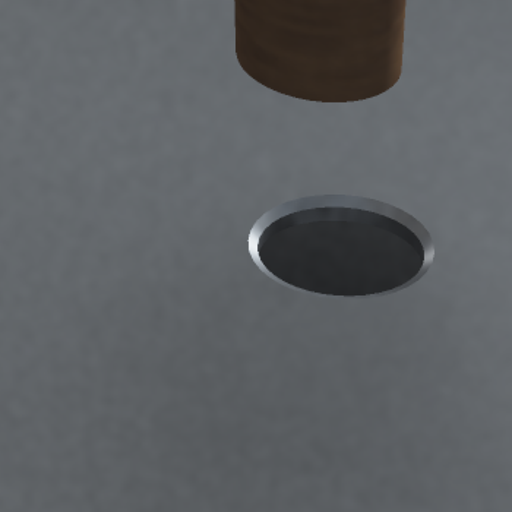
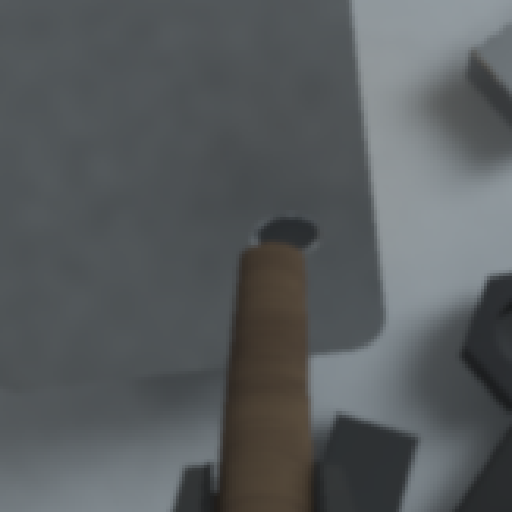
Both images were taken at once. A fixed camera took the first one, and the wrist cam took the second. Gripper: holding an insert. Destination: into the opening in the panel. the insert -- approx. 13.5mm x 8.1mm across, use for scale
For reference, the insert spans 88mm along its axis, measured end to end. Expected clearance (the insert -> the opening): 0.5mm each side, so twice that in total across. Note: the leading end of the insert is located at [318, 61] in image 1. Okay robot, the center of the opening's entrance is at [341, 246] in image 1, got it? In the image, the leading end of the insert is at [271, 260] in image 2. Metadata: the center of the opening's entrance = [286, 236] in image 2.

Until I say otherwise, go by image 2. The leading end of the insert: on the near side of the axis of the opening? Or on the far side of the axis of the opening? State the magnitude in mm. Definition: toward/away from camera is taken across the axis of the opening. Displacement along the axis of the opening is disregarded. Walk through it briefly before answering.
Image 2: tip at [271, 260], opening at [286, 236]
Image 1: tip at [318, 61], opening at [341, 246]
Let g be the gap along the axis, d the offset away from image 2's camera, and s the offset to the right in image 2
s ≈ -3.3 mm
In image 2 it looks 4.6 mm out along the axis: 0.37 g + 0.93 d + 0.02 s = 4.6
In image 1 it looks 14.8 mm out along the axis: 0.52 g - 0.85 d - 0.1 s = 14.8
Solving: g = 21.8 mm, d = -3.7 mm
=> Near side, 3.7 mm
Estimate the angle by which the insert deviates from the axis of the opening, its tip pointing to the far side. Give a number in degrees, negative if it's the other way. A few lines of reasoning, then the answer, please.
If it were straight, the insert would be seen about 23° from end-on
It's seen about 25° from end-on
Its rear end leans 25 - 23 = 2° to the far side, so its tip points to the near side
=> -2
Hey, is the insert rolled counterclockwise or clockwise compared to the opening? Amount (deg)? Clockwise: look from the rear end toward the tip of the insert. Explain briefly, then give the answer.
Across its tip, its midline runs from [239, 259] to [304, 260]
Matched to the opening, that would run from [239, 263] to [304, 256]
So it's rolled about 8° clockwise
=> Clockwise, 8°
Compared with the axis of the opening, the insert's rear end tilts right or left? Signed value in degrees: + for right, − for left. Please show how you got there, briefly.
Tip at [271, 260]
50 mm back along its center line: [267, 392]
If it were straight, that would be at [272, 384]
The difference has a component of 5.4 px left
At about 6.33 px/mm, that's 5.4 / 6.33 = 0.9 mm
Its rear end leans asin(0.9 / 50) = 1° that way, so its tip points right
=> -1
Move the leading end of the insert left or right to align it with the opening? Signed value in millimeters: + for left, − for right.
-3.3
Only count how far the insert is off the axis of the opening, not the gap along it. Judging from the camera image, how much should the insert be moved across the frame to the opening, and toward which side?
3.3 mm toward the right
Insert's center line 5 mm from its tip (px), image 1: [319, 25]
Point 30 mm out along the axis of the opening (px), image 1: [355, 43]
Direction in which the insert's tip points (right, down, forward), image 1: [0.09, 0.47, 0.88]
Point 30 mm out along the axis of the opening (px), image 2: [289, 293]
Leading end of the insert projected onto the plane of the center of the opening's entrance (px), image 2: [271, 221]
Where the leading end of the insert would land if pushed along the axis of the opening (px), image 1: [310, 205]
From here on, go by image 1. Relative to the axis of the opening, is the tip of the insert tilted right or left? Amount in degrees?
Right, 1°
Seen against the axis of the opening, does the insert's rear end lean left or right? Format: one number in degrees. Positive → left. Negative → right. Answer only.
1
